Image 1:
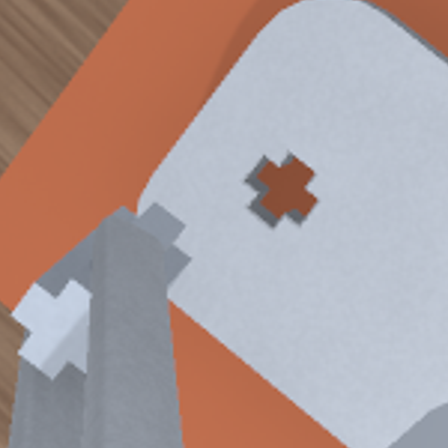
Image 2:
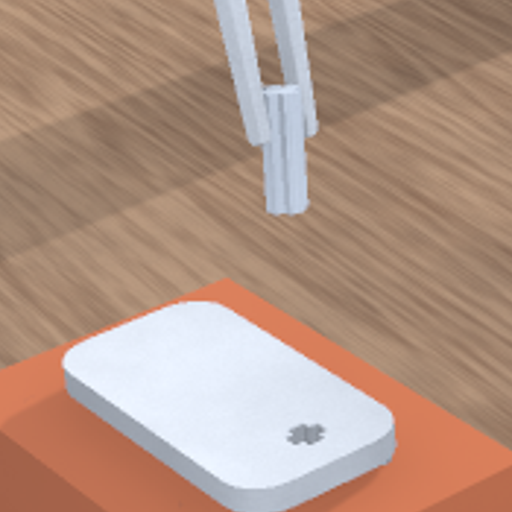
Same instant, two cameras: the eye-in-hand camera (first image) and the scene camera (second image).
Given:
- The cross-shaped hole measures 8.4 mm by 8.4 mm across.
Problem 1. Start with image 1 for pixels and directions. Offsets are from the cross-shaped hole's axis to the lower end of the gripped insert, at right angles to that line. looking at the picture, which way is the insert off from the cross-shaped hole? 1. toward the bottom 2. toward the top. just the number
1
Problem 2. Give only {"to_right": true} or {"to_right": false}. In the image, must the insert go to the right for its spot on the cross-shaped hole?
{"to_right": true}
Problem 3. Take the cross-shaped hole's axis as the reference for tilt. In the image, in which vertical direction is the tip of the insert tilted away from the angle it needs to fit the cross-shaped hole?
Up
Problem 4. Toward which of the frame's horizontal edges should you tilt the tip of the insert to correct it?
Toward the bottom edge
